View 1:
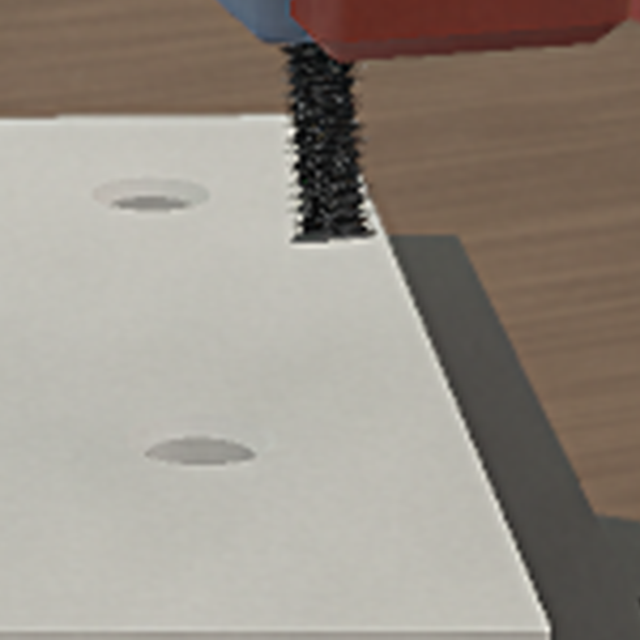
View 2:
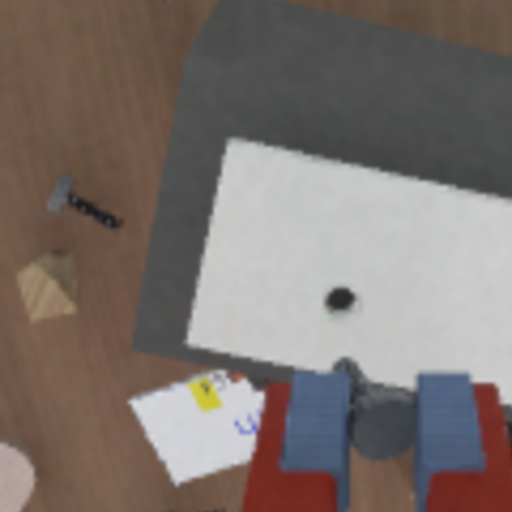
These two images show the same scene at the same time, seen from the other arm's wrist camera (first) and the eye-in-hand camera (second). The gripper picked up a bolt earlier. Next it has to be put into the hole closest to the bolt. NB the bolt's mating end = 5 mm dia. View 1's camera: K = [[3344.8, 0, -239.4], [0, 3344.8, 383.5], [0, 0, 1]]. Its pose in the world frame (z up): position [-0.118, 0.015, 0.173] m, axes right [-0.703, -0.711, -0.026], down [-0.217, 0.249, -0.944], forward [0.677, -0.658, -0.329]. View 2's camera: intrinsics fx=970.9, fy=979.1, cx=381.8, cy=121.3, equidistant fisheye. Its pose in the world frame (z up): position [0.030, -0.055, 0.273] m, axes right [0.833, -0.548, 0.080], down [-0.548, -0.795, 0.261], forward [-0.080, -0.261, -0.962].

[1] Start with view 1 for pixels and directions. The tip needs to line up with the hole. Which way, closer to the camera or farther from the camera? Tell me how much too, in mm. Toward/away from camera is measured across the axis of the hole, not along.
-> Closer, 2.4 mm
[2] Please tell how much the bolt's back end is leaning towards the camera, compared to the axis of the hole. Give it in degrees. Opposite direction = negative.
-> -15
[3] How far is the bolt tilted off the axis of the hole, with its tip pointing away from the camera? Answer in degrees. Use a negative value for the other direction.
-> -15
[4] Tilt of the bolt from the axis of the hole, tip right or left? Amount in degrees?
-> Right, 6°
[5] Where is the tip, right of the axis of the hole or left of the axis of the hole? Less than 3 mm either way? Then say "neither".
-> Right
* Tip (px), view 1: (334, 239)
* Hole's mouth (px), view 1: (200, 438)
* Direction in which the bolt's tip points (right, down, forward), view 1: [0.09, 0.99, 0.07]
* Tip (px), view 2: (343, 368)
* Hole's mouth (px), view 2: (341, 304)
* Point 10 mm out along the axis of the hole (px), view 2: (343, 329)
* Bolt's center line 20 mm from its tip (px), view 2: (381, 423)
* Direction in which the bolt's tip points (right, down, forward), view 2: [-0.35, -0.23, 0.91]
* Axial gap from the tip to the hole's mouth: 11.0 mm
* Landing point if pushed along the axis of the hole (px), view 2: (340, 340)
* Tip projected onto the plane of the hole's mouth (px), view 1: (328, 427)
